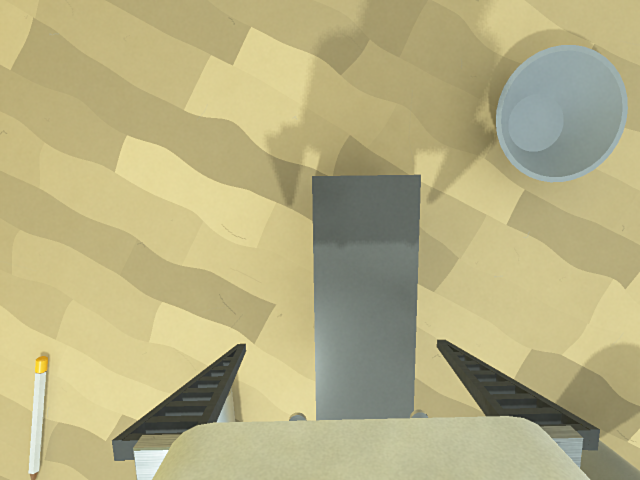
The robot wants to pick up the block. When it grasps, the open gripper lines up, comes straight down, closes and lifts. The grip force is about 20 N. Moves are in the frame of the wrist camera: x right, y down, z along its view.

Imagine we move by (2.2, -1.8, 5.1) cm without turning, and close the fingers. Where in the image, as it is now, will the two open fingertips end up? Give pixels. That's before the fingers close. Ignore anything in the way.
(297, 293) and (443, 290)

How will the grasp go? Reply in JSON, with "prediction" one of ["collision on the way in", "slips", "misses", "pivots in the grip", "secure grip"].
{"prediction": "secure grip"}
